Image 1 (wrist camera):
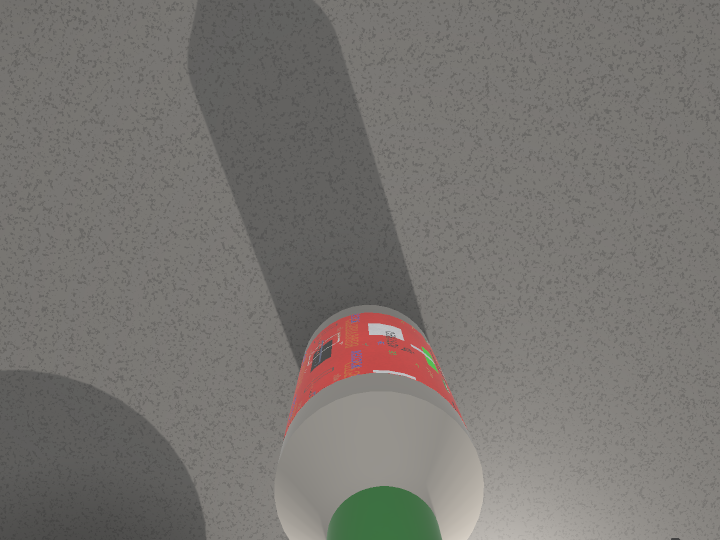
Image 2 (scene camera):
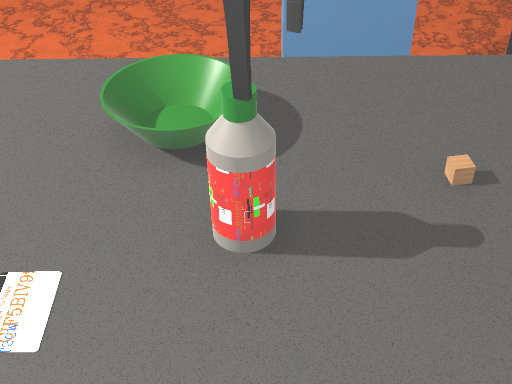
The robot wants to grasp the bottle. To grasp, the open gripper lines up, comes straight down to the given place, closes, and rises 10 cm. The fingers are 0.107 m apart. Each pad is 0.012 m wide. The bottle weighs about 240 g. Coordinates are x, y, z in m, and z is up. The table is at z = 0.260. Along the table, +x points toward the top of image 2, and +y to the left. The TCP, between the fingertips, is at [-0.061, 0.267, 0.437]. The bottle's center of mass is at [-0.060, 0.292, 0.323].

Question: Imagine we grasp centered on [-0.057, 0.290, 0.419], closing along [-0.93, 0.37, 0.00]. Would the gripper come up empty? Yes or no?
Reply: Yes
